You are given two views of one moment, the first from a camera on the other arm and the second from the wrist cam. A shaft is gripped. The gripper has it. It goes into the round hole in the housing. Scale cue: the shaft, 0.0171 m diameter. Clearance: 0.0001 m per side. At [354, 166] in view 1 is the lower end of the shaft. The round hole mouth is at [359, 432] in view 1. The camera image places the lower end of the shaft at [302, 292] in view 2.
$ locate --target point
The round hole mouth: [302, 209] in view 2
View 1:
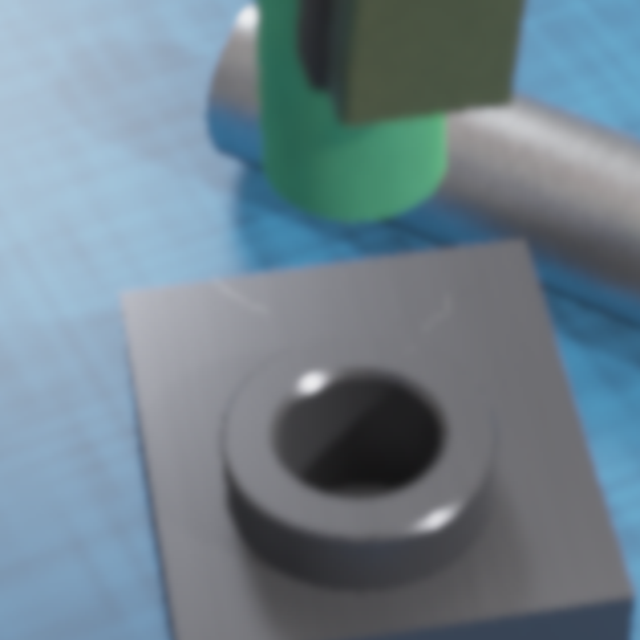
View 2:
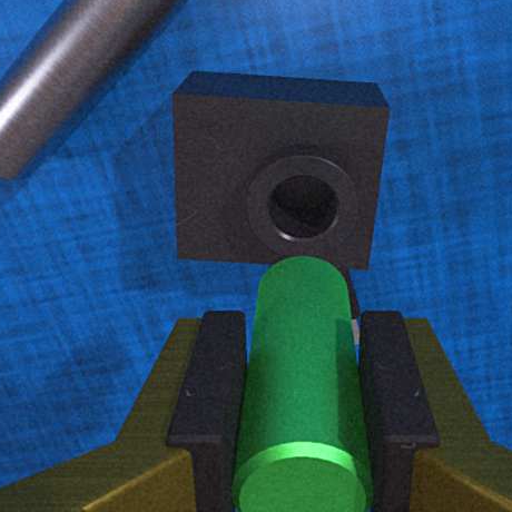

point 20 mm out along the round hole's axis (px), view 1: [355, 292]
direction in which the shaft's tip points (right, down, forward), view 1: [-0.01, 0.65, 0.76]
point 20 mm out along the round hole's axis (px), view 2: [302, 249]
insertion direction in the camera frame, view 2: [0.00, -0.40, 0.91]
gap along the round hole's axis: 36.3 mm
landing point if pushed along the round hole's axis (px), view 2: [302, 209]
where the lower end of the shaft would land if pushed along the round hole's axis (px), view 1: [360, 431]

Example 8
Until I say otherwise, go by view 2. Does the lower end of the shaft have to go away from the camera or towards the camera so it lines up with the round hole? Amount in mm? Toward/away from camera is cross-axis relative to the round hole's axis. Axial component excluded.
away, 0.1 mm

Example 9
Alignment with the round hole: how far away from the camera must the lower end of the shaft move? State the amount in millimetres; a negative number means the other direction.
0.1
